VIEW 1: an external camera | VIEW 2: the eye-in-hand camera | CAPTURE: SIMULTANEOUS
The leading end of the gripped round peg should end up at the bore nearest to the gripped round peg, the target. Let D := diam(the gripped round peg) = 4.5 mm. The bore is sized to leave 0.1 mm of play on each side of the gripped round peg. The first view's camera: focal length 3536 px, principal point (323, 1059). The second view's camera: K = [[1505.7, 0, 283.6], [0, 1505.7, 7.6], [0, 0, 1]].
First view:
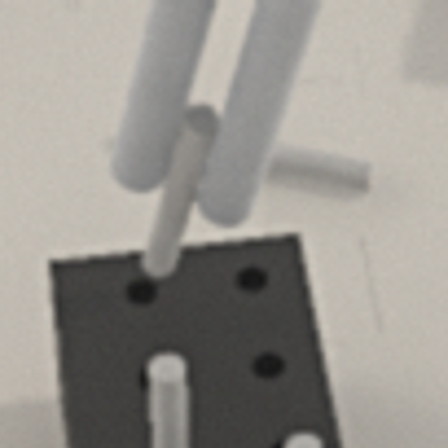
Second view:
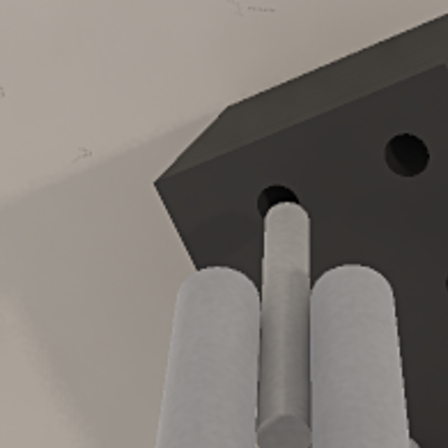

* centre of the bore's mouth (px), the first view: (141, 292)
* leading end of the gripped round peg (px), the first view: (158, 261)
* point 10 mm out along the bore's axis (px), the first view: (138, 242)
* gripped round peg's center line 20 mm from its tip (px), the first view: (181, 184)
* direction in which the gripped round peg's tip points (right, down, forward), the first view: [-0.19, 0.30, 0.94]
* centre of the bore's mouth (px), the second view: (278, 205)
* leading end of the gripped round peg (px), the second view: (287, 222)
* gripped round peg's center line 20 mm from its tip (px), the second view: (285, 327)
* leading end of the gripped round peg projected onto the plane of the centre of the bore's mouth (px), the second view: (300, 201)
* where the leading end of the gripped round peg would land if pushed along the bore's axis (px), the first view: (160, 292)
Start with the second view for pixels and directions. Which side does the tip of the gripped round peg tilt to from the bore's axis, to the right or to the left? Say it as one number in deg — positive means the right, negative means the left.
-13
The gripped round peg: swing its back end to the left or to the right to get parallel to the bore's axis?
left
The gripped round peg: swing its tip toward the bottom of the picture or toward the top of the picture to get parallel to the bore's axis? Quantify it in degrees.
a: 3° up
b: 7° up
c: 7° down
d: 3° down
c
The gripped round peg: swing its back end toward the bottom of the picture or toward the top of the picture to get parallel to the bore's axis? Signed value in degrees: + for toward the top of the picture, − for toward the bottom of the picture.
7
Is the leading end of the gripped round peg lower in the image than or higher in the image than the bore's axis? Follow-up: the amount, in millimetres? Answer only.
higher, 0.7 mm
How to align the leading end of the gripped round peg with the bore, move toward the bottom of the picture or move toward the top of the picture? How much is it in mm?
down, 0.7 mm
